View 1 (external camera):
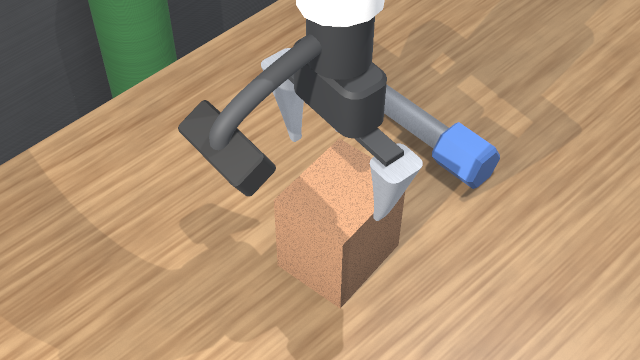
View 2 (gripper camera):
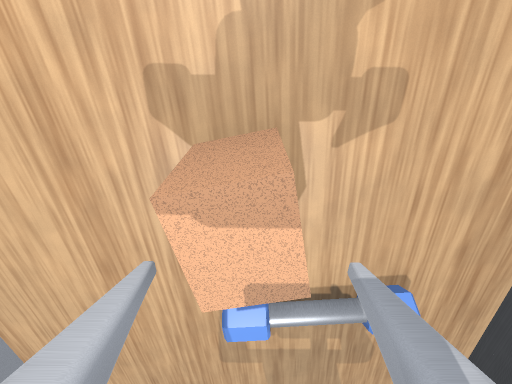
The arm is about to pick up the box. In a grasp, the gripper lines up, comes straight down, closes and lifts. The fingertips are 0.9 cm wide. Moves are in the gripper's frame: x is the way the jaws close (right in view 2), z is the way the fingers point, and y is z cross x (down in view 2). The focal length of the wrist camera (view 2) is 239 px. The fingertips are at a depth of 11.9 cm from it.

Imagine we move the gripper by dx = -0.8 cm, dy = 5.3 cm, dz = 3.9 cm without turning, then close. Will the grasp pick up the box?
No

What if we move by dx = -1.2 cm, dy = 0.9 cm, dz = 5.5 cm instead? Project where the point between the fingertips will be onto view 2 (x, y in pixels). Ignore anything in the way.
(236, 219)

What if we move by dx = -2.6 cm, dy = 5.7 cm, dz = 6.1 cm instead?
(220, 264)

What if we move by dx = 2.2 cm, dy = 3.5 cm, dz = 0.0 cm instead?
(290, 313)

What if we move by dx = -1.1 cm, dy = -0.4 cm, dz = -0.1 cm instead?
(229, 263)

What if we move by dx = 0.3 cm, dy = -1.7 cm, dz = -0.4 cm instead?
(259, 245)

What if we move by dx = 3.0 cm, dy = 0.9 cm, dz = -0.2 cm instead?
(310, 283)

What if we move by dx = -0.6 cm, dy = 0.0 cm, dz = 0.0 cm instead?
(240, 267)
